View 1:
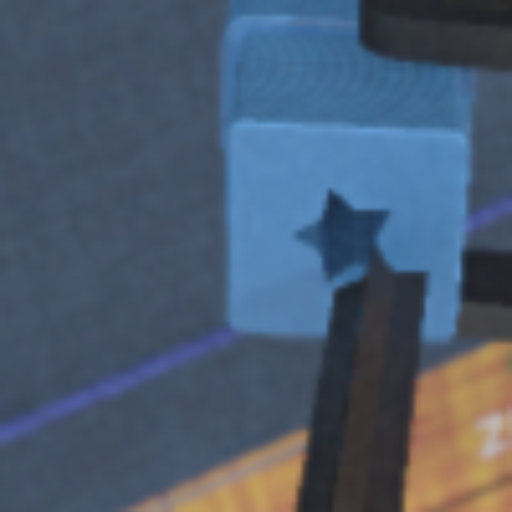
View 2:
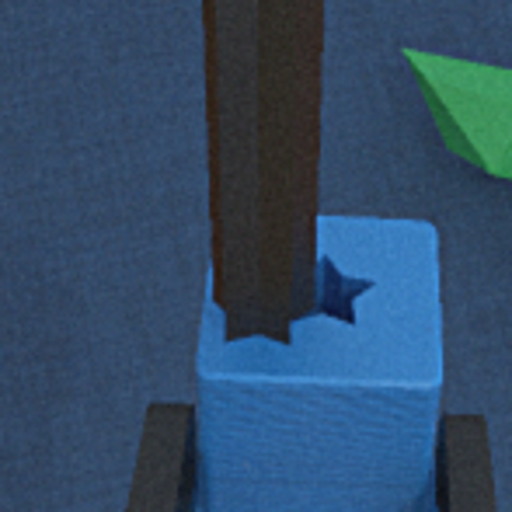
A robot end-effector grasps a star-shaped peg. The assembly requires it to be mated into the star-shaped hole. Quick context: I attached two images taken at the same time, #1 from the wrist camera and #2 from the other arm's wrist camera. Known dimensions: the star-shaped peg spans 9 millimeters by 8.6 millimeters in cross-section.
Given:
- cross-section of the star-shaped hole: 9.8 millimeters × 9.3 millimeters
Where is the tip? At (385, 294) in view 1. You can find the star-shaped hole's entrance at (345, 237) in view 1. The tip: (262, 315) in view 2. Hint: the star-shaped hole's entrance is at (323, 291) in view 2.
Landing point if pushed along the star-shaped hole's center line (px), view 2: (262, 320)
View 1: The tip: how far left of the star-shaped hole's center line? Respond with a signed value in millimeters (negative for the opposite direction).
-3.7
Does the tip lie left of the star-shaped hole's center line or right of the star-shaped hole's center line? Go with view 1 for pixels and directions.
Right
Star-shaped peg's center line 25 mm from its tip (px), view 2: (261, 63)
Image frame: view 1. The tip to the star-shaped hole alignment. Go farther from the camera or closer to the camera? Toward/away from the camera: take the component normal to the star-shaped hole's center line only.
Closer
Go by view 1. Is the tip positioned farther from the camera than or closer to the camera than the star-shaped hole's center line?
Farther
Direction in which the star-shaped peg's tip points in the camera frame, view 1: [0.04, -0.63, 0.78]
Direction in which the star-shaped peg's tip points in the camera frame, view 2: [-0.07, 0.74, 0.67]
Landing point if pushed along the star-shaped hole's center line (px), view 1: (385, 291)
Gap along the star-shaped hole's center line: 0.6 mm
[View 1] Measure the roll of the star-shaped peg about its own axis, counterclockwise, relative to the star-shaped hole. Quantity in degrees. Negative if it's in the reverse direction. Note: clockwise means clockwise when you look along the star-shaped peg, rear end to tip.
-2
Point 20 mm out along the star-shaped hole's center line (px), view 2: (331, 110)
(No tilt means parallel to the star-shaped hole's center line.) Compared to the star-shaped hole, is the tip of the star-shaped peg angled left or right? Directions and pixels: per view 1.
Right.
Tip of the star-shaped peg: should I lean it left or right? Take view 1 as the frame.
Left.
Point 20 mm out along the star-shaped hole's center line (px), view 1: (343, 346)
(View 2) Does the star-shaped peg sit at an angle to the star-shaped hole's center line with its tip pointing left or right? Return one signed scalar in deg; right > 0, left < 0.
0
